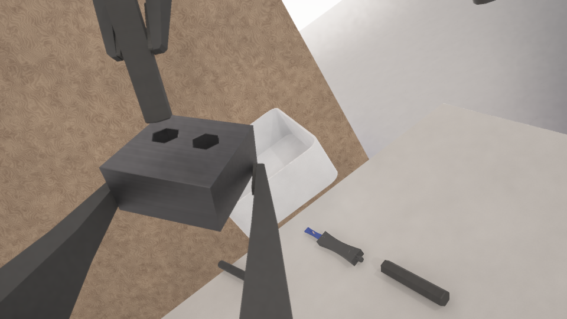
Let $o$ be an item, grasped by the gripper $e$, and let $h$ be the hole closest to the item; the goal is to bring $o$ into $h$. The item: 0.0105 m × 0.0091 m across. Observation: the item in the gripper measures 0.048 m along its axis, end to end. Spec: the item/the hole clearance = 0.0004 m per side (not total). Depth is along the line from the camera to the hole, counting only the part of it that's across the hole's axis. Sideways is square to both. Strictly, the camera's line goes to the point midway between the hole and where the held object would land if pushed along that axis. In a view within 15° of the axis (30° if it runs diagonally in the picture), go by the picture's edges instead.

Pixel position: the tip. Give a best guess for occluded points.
[159, 119]
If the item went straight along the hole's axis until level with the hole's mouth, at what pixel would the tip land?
[166, 141]
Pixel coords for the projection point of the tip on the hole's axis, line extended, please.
[158, 113]
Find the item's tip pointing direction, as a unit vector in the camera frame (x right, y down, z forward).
[0.17, 0.92, 0.36]
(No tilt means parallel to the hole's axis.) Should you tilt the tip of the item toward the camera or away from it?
away
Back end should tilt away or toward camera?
toward
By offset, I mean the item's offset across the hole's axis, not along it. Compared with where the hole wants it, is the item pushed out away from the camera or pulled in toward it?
Pulled in
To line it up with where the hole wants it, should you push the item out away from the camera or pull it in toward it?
Push out
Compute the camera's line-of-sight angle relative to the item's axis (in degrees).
80°
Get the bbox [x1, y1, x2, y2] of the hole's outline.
[152, 127, 178, 142]
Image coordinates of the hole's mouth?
[165, 135]
